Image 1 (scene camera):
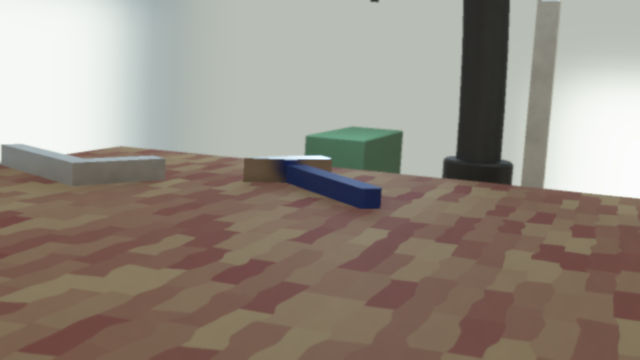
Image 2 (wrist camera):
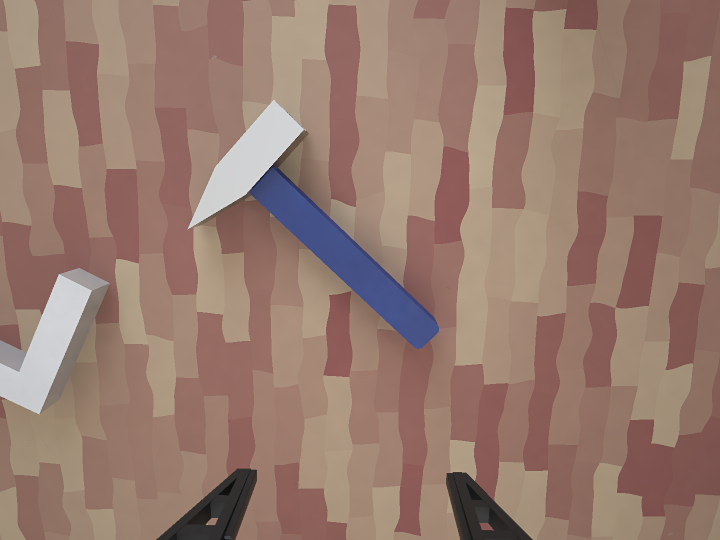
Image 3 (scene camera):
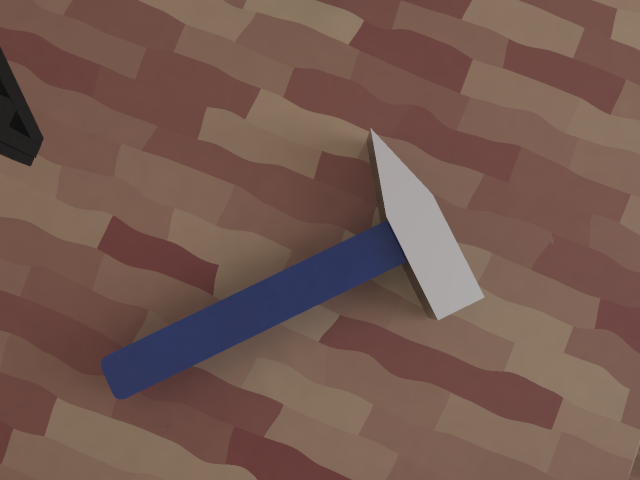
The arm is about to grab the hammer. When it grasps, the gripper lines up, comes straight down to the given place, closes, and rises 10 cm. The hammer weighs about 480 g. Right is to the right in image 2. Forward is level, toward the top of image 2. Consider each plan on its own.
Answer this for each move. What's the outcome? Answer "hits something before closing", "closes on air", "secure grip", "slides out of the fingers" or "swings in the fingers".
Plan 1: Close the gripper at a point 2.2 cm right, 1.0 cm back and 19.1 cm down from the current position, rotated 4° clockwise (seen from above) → slides out of the fingers
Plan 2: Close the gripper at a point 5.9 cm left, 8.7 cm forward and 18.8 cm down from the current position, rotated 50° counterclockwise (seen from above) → secure grip
